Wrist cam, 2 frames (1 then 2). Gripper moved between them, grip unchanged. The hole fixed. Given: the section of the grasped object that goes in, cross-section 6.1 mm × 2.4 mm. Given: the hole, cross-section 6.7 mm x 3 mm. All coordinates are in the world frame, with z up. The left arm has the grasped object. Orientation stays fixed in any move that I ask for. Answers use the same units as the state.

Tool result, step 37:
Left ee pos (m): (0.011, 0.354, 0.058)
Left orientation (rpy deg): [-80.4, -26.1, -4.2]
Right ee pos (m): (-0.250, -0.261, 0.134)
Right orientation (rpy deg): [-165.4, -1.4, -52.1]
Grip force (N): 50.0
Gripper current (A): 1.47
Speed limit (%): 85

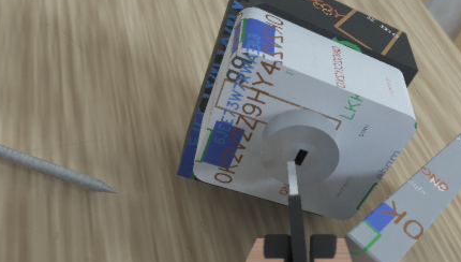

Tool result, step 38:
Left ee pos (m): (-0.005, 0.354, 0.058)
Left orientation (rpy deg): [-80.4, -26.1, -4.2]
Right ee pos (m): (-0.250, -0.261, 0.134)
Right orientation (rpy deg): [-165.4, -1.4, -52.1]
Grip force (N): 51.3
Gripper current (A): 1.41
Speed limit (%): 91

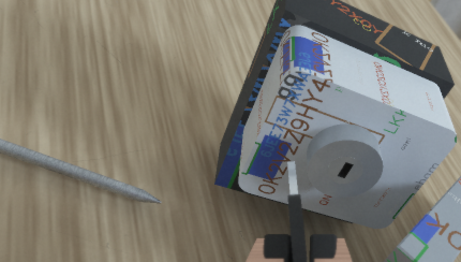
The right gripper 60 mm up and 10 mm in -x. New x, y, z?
(-0.260, -0.261, 0.194)
